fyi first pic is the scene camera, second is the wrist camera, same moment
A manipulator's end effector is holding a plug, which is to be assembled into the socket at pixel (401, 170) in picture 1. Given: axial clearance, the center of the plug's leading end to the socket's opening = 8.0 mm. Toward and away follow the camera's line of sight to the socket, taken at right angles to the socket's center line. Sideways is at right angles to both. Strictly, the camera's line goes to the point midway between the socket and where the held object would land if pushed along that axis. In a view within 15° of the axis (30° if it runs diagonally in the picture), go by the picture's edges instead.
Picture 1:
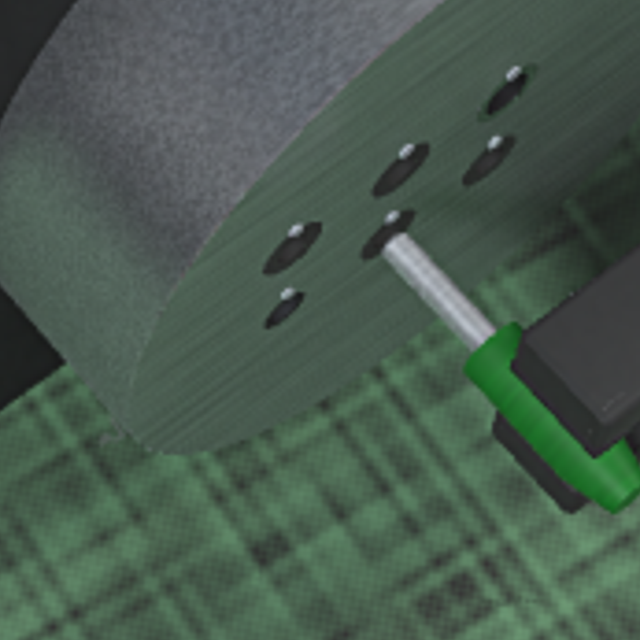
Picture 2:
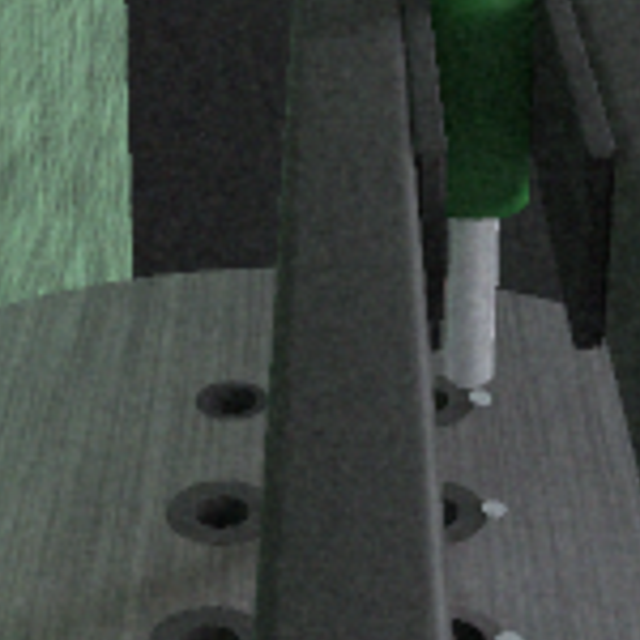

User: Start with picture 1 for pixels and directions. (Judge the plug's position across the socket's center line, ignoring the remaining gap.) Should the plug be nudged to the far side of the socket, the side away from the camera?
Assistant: Yes

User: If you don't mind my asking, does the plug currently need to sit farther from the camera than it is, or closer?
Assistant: farther
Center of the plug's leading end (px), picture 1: (392, 241)
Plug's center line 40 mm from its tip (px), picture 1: (616, 481)
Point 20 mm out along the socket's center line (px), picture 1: (508, 283)
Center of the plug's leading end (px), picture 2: (469, 379)
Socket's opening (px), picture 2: (431, 512)
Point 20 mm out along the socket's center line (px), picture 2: (436, 312)
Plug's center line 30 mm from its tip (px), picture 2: (478, 62)
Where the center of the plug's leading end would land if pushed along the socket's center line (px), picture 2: (466, 453)
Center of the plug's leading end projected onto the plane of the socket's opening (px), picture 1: (349, 196)

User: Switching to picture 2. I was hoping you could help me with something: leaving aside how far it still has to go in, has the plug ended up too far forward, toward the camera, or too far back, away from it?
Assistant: back

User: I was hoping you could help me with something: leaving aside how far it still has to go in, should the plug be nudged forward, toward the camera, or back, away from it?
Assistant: forward
